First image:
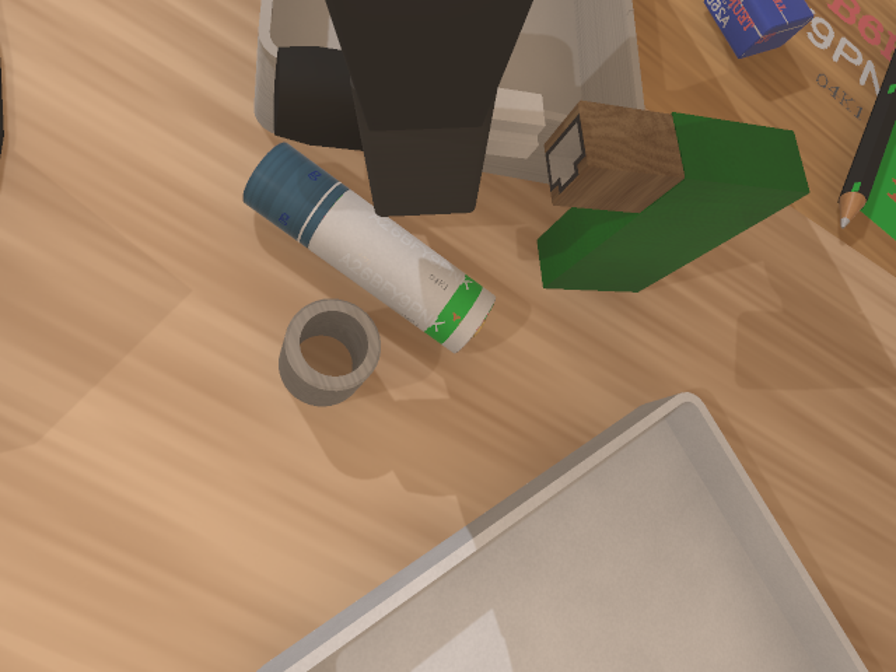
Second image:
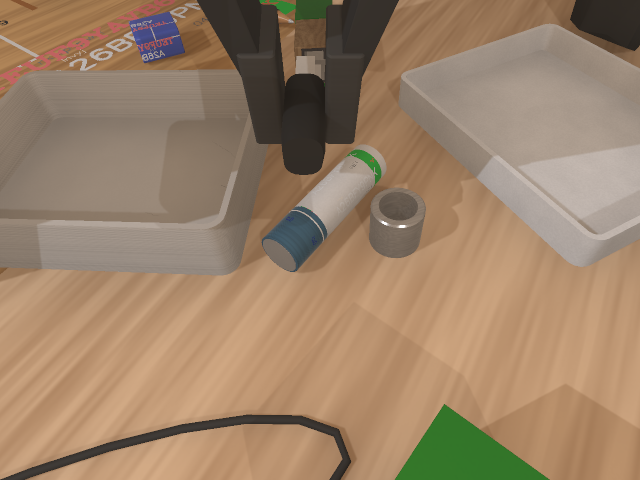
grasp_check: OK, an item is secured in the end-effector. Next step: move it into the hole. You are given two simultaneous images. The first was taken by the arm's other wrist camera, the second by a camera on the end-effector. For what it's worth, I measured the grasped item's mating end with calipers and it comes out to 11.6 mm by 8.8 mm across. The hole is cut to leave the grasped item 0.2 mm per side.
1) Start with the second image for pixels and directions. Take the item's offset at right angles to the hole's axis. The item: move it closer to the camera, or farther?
Farther

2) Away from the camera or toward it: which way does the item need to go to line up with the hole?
away

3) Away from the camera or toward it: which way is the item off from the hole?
toward

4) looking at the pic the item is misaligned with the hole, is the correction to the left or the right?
to the right
